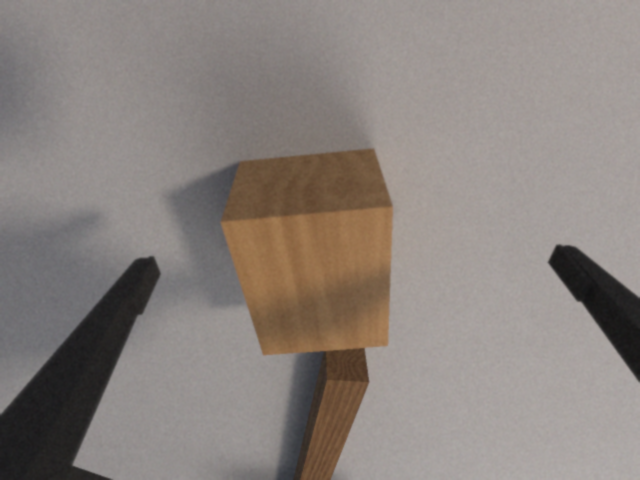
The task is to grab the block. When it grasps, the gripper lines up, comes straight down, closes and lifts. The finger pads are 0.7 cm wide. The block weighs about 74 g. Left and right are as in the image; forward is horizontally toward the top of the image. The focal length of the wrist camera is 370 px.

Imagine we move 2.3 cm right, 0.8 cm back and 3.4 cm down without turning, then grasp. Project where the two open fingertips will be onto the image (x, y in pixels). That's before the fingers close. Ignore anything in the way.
[259, 214] and [556, 206]

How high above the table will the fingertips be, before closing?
1.6 cm

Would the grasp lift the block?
No

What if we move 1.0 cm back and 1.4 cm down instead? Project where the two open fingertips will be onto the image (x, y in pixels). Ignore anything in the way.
[180, 258] and [517, 248]

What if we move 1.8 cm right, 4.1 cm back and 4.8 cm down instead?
[259, 260] and [499, 253]
